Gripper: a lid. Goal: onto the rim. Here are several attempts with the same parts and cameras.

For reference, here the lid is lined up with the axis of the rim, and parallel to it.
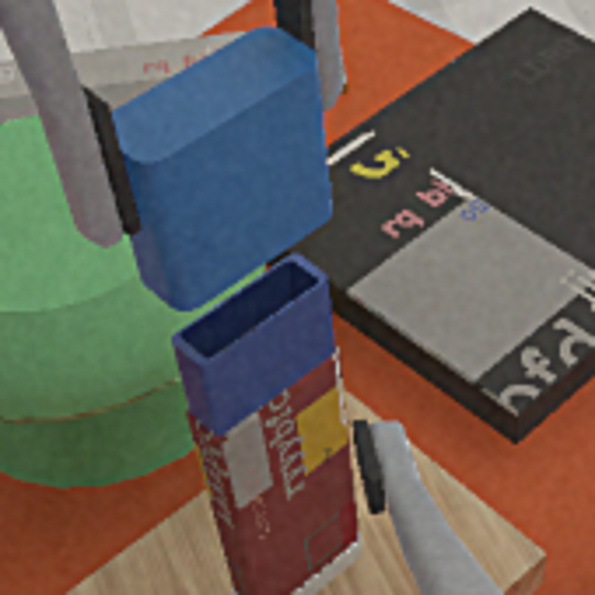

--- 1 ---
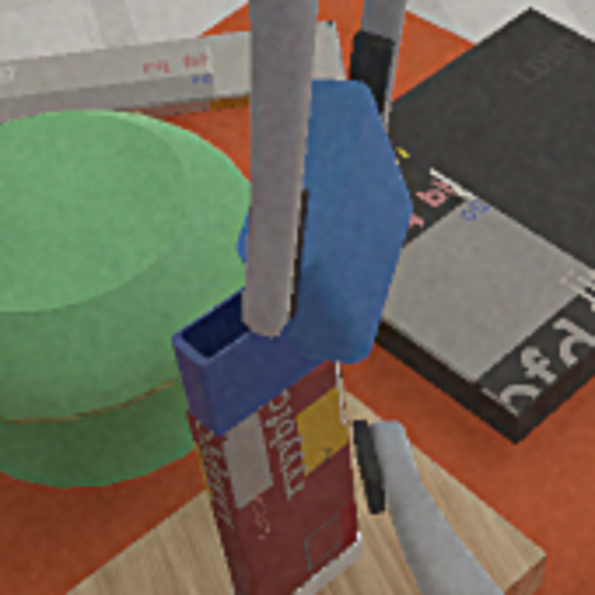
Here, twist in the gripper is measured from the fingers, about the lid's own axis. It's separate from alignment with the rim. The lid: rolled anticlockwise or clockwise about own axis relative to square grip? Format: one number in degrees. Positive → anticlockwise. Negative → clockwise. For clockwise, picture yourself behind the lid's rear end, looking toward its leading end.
-2
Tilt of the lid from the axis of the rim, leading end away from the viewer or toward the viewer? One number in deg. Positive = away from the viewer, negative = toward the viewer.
11
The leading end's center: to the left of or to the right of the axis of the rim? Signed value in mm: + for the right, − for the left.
13.3
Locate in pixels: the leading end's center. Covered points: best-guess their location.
[355, 275]
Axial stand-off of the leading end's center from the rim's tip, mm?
3.5 mm

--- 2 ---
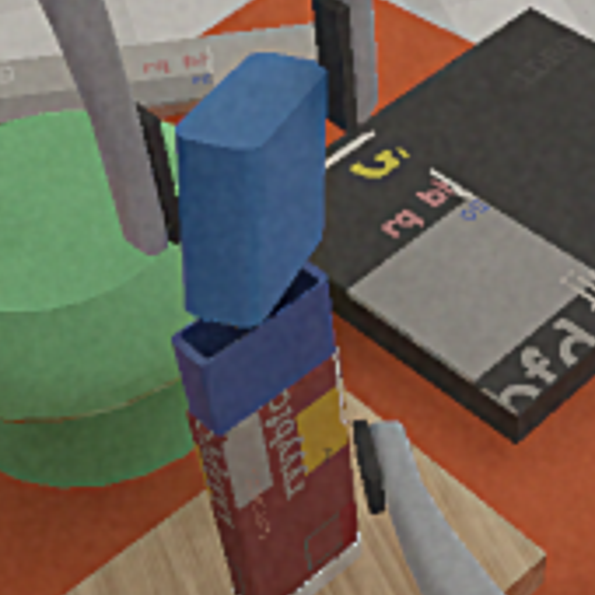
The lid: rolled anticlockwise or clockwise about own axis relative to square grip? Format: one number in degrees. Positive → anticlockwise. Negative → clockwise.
30
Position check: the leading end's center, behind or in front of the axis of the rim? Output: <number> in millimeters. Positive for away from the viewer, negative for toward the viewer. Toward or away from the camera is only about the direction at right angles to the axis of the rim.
-1.1
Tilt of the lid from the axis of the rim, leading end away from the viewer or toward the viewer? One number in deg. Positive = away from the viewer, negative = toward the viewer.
-12
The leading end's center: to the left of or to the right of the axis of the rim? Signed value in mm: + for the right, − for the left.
1.5
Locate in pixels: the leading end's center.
[256, 271]
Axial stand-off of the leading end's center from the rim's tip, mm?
7.1 mm

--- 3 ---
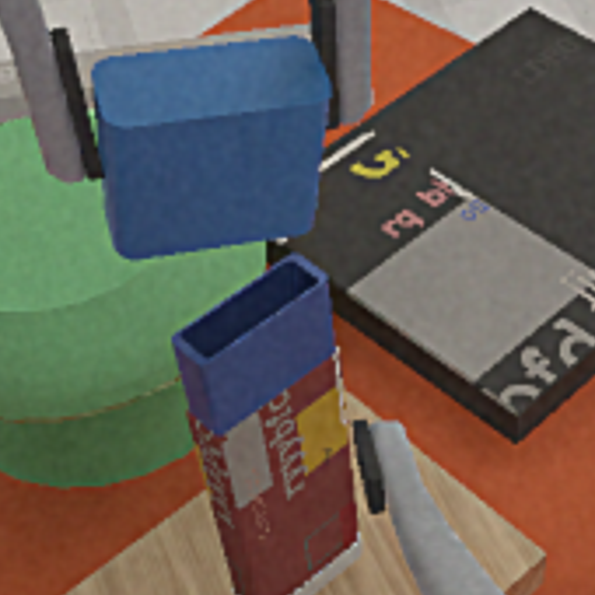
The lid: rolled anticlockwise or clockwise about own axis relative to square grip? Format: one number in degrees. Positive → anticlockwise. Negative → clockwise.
0
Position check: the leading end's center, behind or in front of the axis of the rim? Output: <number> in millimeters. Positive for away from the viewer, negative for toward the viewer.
3.9
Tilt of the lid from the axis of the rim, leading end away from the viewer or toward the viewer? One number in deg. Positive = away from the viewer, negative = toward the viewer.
9
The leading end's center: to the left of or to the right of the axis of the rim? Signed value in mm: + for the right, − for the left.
-2.6
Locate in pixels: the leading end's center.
[210, 216]
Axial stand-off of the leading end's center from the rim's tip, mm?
12.2 mm

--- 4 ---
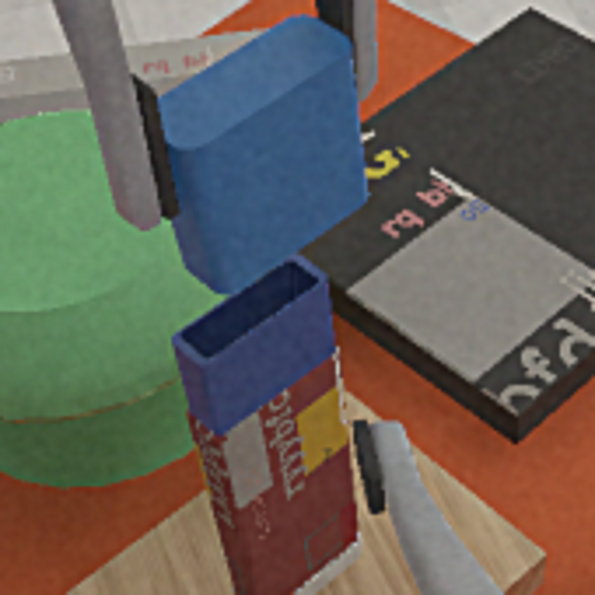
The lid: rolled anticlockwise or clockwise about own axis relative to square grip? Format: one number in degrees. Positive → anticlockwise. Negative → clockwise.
0
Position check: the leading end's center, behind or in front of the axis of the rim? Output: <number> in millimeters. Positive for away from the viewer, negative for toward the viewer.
3.6
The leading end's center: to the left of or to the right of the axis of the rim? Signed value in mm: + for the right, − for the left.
4.8
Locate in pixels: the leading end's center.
[277, 229]
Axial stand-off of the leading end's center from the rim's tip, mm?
8.8 mm

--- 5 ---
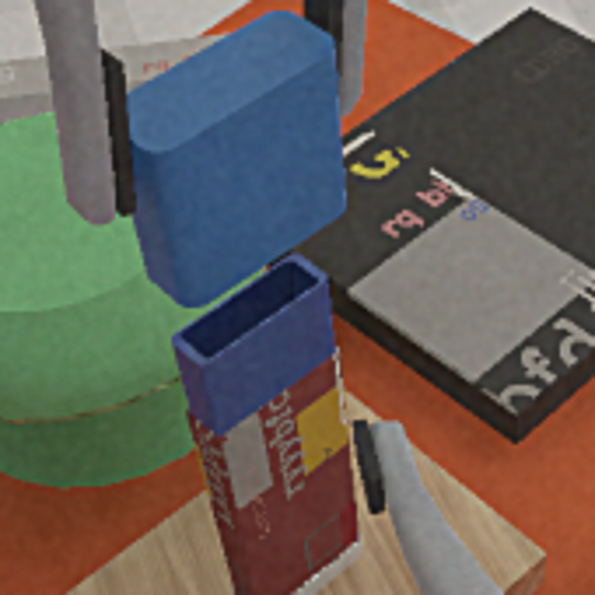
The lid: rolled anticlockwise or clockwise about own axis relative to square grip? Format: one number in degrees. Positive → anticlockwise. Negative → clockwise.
0
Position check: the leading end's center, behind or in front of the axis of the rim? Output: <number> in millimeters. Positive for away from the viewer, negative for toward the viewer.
-4.2
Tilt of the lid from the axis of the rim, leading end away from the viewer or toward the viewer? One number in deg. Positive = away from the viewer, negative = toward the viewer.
0
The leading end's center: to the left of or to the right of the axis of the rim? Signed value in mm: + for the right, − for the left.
1.2
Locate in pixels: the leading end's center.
[248, 238]
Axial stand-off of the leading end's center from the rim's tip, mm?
15.4 mm

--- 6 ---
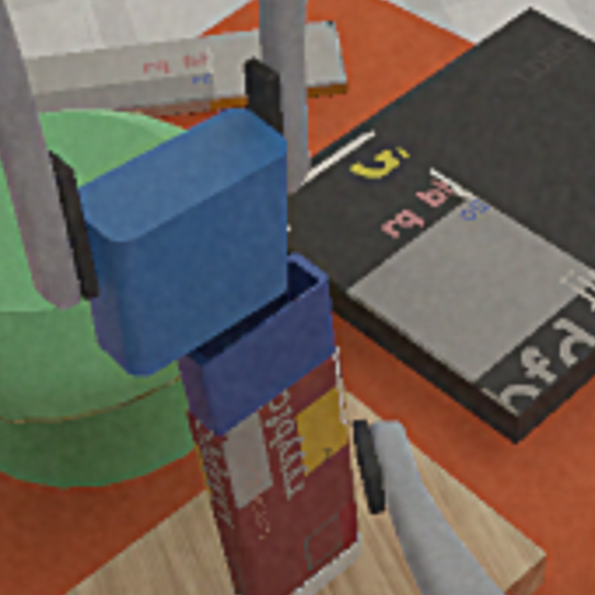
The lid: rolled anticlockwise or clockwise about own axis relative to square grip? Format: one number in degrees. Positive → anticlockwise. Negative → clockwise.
2
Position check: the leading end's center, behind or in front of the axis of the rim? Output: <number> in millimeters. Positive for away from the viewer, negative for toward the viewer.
-2.4
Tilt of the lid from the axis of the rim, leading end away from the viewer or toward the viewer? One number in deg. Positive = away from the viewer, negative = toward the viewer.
2
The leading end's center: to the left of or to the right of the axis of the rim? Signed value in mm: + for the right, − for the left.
-6.8
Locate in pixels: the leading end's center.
[194, 311]
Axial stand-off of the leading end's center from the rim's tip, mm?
3.8 mm

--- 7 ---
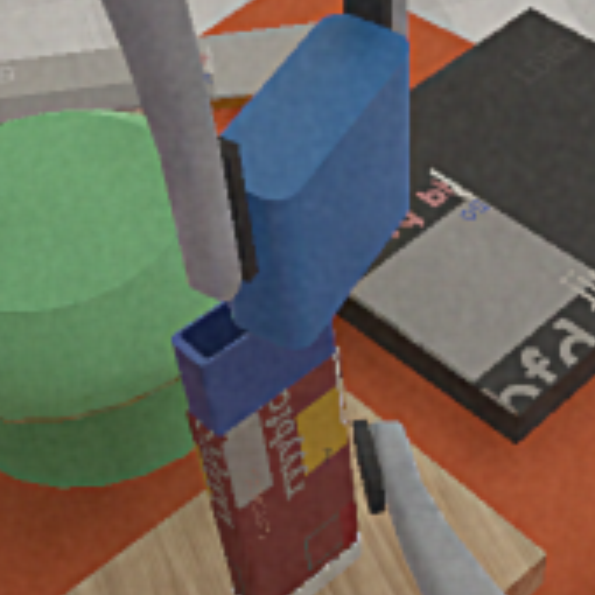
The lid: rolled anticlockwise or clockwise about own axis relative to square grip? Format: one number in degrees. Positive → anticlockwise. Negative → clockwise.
0
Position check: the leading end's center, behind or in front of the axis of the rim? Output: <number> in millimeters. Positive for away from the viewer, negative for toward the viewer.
-13.7
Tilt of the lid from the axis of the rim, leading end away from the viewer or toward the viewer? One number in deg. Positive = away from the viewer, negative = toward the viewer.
5
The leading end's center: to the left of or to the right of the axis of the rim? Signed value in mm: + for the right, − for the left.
9.0
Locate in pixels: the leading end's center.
[323, 260]
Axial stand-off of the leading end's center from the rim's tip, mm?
19.9 mm
